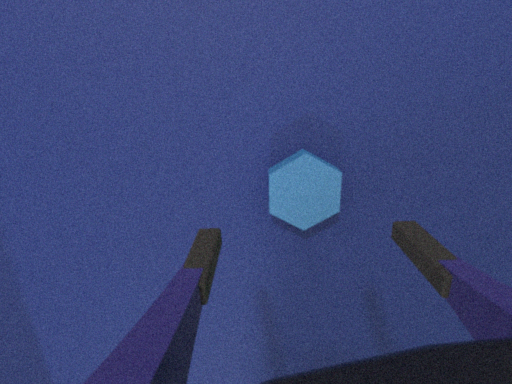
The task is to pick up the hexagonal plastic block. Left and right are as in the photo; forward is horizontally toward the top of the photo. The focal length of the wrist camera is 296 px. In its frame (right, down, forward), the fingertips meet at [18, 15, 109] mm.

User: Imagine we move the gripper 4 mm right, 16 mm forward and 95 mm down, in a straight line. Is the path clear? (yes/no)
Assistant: no

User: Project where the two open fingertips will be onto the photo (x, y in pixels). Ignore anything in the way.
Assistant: [244, 144] and [340, 139]

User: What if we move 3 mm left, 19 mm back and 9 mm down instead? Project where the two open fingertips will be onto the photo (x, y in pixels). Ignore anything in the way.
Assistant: [219, 265] and [368, 260]

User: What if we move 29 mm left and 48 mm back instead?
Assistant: [157, 336] and [303, 332]
